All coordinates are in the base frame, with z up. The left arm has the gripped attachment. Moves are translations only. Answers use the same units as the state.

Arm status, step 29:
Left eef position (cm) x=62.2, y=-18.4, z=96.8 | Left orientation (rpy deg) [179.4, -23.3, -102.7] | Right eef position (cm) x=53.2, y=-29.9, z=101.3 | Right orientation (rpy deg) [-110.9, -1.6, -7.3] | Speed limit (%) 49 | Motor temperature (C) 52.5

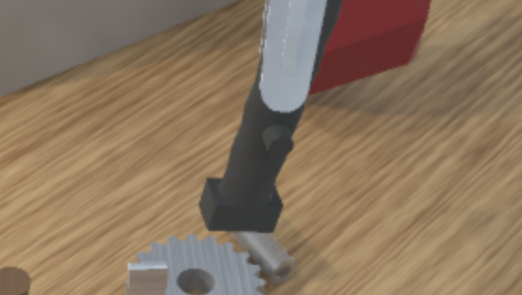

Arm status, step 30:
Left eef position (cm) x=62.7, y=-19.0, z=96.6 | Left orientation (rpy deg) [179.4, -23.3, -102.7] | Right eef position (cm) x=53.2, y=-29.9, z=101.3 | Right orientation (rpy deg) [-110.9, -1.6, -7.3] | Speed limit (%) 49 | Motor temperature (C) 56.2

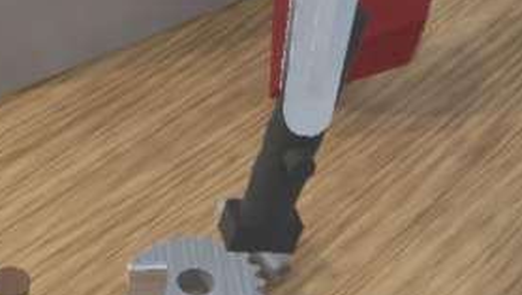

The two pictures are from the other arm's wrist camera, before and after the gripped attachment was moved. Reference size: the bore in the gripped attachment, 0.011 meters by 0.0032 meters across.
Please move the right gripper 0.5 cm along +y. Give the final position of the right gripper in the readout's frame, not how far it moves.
x=53.2, y=-29.4, z=101.3
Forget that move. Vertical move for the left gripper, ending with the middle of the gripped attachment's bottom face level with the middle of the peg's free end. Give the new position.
x=62.7, y=-19.0, z=96.3
